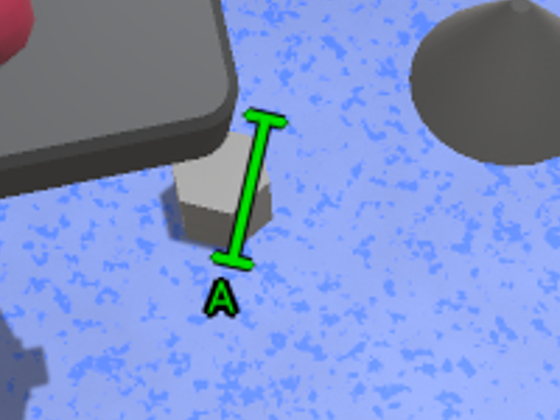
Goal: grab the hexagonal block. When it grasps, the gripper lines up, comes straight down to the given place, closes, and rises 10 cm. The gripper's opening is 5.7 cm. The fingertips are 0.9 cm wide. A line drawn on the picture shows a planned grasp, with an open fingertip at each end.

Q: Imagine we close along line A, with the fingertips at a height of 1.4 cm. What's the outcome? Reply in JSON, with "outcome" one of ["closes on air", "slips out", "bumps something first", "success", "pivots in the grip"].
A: {"outcome": "success"}
